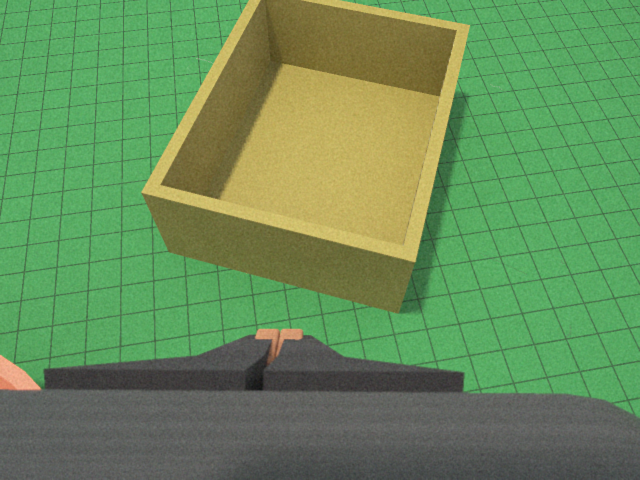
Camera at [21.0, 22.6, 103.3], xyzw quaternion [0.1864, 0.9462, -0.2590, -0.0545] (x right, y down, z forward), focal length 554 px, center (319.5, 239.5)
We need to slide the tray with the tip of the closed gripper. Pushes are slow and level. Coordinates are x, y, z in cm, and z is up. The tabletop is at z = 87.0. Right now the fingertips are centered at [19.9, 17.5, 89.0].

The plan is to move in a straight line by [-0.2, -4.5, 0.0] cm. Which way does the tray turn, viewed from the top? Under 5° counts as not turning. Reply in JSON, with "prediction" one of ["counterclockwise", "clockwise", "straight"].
{"prediction": "clockwise"}

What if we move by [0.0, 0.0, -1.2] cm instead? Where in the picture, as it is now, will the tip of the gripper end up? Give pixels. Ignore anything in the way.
[282, 360]

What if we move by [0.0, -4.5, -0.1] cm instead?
[230, 219]
